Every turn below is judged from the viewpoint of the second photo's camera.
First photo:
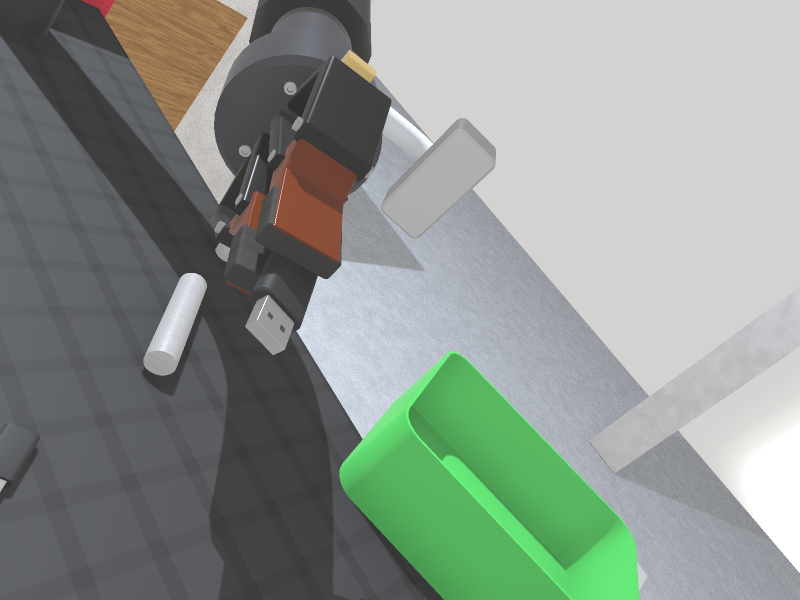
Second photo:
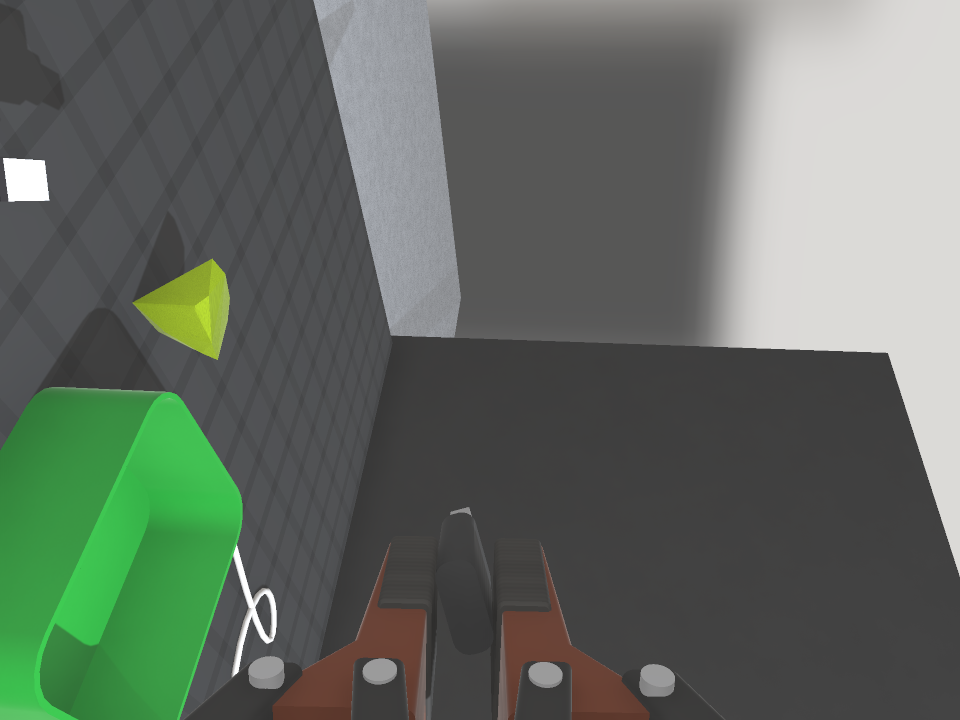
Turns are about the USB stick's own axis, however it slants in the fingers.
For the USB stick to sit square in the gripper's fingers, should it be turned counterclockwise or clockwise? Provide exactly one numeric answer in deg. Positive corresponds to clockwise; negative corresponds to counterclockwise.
17
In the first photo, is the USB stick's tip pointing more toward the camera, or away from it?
Toward
